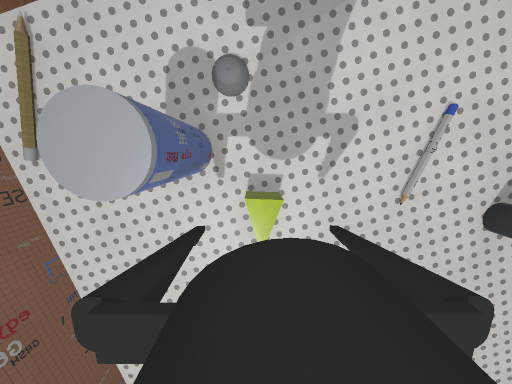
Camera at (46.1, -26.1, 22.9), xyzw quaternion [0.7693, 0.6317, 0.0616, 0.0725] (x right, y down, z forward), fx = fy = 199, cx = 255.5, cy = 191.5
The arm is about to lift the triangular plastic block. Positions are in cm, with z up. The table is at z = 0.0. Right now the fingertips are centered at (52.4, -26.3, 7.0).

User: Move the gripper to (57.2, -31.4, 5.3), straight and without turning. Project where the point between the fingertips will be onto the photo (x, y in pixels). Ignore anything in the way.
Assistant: (224, 277)

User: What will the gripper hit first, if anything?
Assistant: Nothing
